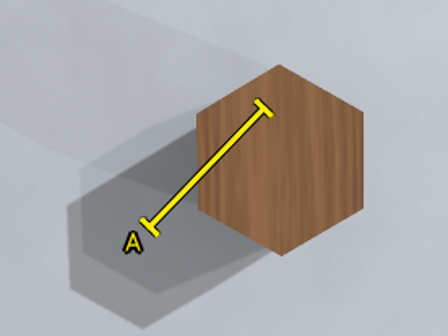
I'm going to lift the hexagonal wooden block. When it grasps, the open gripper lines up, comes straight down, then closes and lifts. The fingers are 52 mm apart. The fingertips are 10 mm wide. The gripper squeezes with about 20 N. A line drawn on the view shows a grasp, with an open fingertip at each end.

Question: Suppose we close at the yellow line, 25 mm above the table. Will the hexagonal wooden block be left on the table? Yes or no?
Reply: Yes
